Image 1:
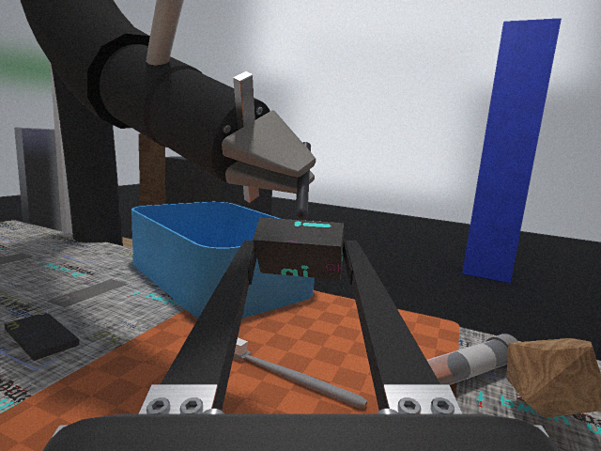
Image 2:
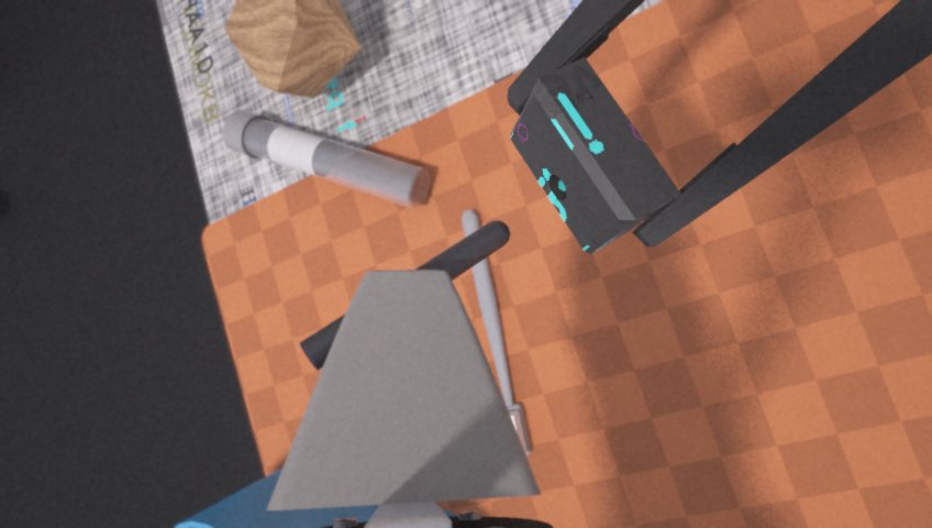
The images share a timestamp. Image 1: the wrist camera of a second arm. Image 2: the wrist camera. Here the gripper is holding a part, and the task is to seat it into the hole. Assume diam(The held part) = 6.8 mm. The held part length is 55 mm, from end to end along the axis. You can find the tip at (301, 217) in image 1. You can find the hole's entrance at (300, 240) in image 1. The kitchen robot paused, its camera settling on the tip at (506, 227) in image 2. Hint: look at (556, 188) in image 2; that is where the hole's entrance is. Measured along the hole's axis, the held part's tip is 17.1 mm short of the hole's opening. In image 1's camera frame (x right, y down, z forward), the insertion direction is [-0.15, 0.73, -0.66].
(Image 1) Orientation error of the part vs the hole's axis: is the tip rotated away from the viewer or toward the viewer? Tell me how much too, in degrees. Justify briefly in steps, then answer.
Tip at (301, 217)
50 mm back along its center line: (305, 151)
If it were straight, that would be at (313, 159)
The difference has a component of 6.2 px toward the viewer
At about 1.3 px/mm, that's 6.2 / 1.3 = 4.8 mm
Its tail end leans asin(4.8 / 50) = 6° that way, so its tip points away from the viewer
So: 6° away

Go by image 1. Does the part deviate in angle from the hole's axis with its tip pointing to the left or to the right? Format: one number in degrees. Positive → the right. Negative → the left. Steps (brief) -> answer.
Tip at (301, 217)
50 mm back along its center line: (305, 151)
If it were straight, that would be at (313, 159)
The difference has a component of 9.4 px to the left
At about 1.63 px/mm, that's 9.4 / 1.63 = 5.8 mm
Its tail end leans asin(5.8 / 50) = 7° that way, so its tip points to the right
So: 7

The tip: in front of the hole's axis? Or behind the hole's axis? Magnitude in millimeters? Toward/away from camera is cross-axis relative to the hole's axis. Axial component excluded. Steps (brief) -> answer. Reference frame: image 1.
Image 1: tip at (301, 217), hole at (300, 240)
Image 2: tip at (506, 227), hole at (556, 188)
Let g be the gap along the axis, d the offset away from image 1's camera, and s the offset to the right in image 1
s ≈ -2.3 mm
In image 1 it looks 12.2 mm out along the axis: 0.77 g - 0.64 d = 12.2
In image 2 it looks 15.1 mm out along the axis: 0.87 g + 0.45 d + 0.2 s = 15.1
Solving: g = 17.1 mm, d = 1.5 mm
So: 1.5 mm behind

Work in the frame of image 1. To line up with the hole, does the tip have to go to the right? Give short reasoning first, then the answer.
Tip at (301, 217), hole at (300, 240)
Gap along the axis ≈ 17.1 mm
Pushed straight in, it lands at (295, 241)
Its miss has a component of 4.6 px to the left
Scale that way ≈ 1.99 px/mm
Offset = 4.6 / 1.99 = 2.3 mm
So: Yes
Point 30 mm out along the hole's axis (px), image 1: (309, 199)
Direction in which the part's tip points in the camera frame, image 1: [-0.05, 0.81, -0.59]
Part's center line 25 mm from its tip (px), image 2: (425, 280)
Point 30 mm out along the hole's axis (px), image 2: (457, 241)
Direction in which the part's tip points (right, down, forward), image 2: [0.76, -0.50, 0.42]
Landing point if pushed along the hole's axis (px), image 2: (560, 198)

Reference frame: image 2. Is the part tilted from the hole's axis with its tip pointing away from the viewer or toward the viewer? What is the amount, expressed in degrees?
8° away

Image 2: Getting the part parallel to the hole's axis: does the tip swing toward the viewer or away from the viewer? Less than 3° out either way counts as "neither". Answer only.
Toward
